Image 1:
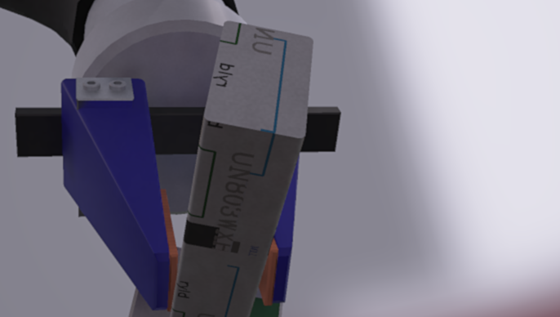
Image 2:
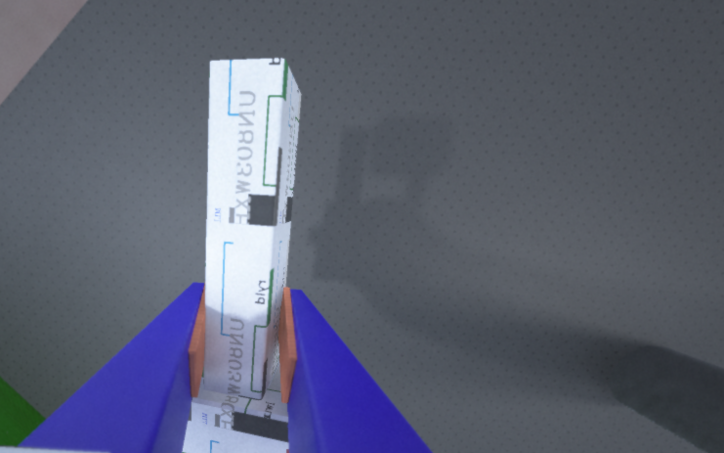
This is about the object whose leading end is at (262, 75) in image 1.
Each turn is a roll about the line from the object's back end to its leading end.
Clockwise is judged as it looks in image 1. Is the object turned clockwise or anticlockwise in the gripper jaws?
clockwise
